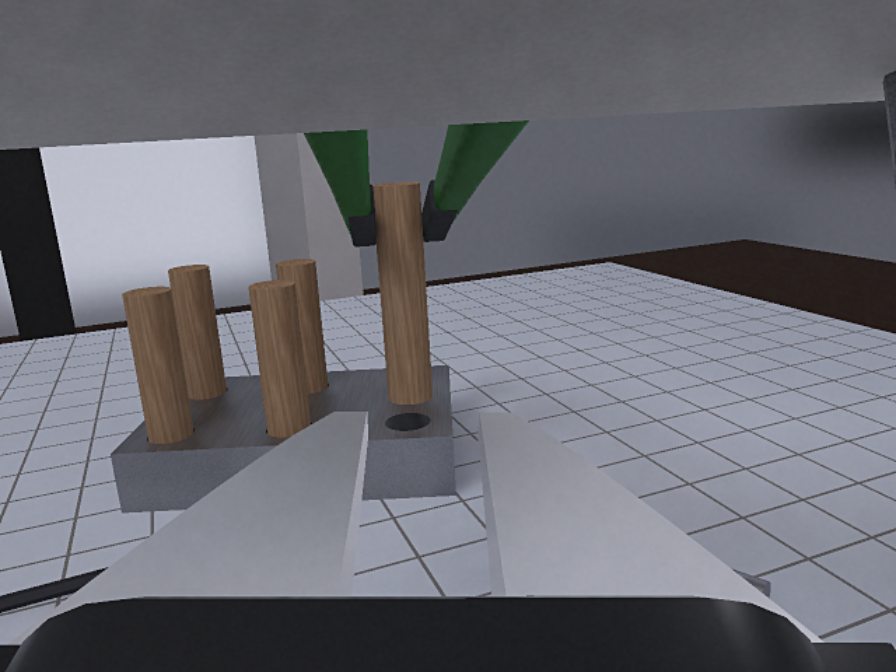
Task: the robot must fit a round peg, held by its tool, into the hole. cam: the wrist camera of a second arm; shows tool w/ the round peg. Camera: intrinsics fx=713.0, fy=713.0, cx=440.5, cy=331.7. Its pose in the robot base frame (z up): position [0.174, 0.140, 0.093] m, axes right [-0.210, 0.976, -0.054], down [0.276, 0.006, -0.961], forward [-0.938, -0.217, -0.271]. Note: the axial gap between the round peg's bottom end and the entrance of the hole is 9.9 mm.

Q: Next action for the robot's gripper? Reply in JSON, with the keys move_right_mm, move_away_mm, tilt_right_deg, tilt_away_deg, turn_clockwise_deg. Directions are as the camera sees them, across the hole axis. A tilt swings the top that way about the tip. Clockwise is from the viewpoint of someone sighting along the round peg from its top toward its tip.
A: {"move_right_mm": -1.5, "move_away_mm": 3.6, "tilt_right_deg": 0, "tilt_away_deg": 0, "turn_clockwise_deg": 0}

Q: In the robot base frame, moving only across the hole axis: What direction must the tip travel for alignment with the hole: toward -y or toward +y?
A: -y

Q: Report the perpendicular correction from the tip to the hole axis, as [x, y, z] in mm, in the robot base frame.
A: [-3.1, -2.4, 0.0]

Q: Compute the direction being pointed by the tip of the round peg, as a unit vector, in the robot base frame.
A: [0.00, 0.00, -1.00]

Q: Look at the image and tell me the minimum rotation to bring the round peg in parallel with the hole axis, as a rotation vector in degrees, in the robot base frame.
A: [0, 0, 0]
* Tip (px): (410,396)
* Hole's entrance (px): (407,421)
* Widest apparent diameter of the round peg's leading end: 44 px
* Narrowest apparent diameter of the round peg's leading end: 16 px
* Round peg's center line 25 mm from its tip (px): (405,320)
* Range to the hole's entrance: 23.3 cm
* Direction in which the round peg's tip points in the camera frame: [0.05, 0.96, 0.27]
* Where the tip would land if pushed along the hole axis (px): (412,425)
